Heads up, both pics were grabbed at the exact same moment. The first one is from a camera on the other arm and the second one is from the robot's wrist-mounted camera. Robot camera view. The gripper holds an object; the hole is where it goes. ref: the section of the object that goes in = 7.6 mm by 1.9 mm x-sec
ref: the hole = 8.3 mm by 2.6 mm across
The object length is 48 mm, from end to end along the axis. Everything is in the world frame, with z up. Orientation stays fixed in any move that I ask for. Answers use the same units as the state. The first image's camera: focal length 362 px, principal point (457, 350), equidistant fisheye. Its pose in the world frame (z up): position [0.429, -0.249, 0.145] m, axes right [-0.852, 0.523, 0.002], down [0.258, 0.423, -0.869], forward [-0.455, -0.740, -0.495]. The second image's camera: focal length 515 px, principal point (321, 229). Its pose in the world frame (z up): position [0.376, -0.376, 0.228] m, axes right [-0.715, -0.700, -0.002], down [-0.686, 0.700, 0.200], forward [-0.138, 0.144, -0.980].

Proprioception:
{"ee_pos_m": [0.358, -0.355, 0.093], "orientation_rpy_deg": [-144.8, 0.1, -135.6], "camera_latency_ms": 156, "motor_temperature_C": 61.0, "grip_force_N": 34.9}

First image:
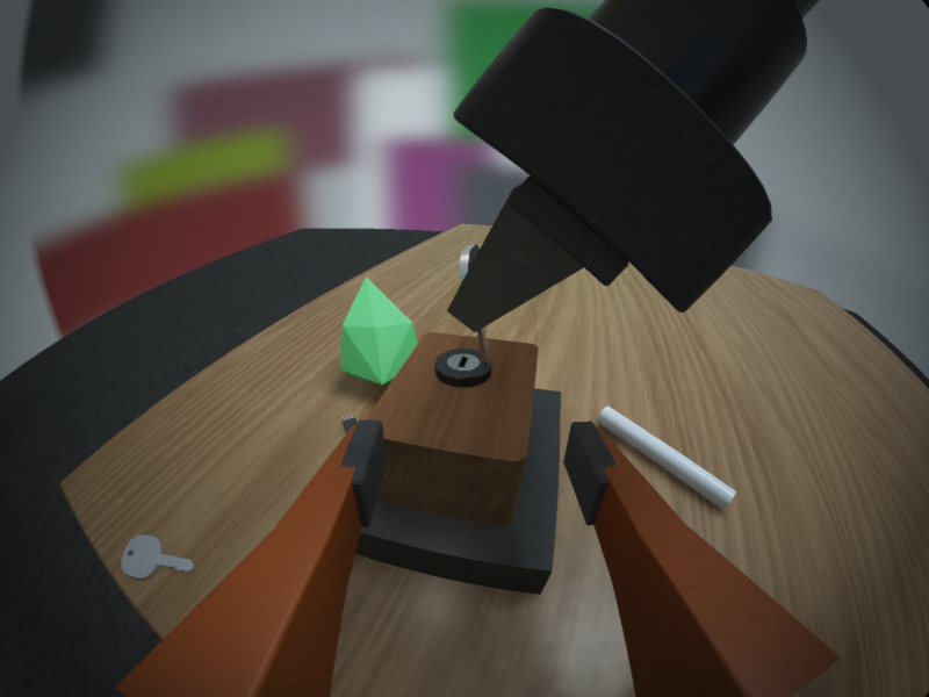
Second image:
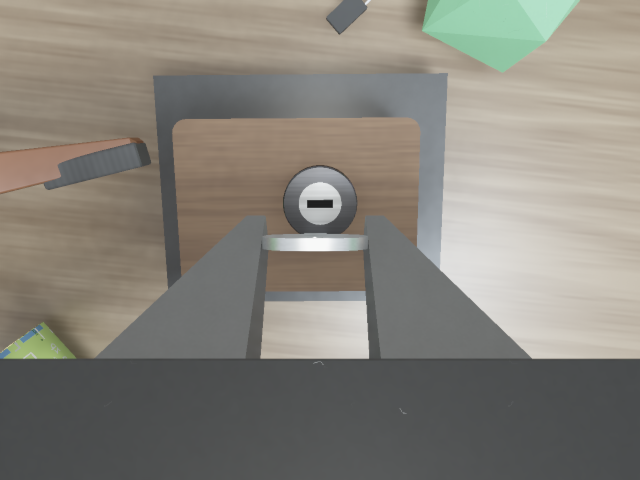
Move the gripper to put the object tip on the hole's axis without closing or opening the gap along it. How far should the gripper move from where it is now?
[0.006, -0.008, 0.000]
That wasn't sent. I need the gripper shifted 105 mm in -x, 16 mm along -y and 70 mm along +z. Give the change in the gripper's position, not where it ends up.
[-0.105, -0.016, 0.070]
